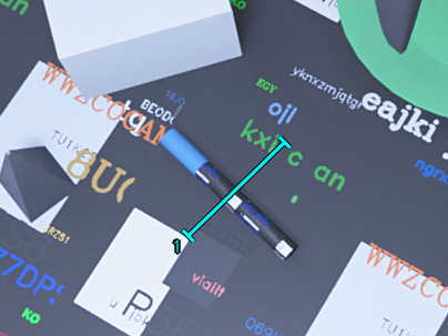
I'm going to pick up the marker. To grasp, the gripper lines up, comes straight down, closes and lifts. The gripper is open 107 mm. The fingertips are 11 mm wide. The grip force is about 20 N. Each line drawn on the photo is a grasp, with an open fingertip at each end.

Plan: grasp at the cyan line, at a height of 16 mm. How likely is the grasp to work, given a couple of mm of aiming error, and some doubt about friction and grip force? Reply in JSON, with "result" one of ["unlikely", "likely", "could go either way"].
{"result": "unlikely"}
